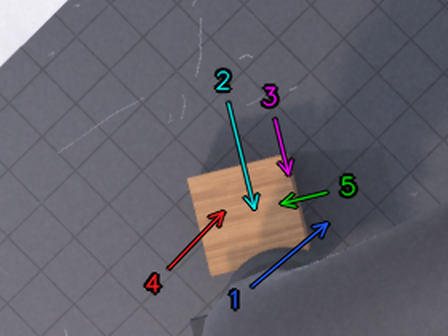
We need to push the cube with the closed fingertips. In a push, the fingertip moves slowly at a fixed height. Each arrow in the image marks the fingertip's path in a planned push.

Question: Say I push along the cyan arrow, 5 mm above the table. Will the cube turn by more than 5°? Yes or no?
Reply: No

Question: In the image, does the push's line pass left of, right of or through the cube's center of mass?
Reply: Through it

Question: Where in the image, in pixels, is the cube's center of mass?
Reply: [251, 211]

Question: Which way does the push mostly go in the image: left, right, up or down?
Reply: down

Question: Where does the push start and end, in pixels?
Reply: From [228, 102] to [254, 208]
